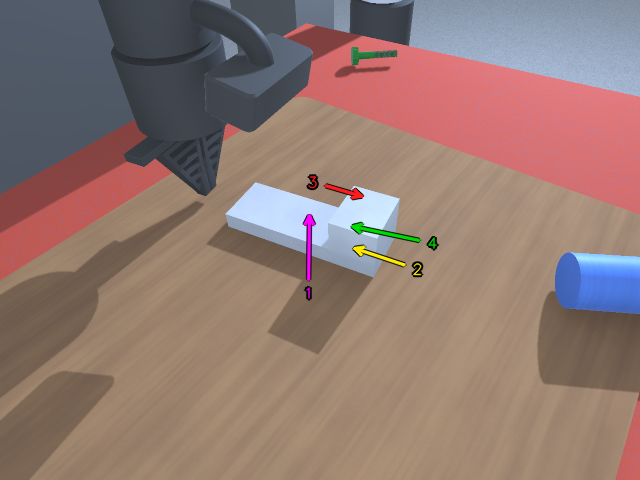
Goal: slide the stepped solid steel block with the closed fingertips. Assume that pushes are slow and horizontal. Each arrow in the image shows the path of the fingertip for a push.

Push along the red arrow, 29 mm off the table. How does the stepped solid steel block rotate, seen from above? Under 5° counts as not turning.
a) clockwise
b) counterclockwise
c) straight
a

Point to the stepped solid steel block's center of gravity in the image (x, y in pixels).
[327, 225]
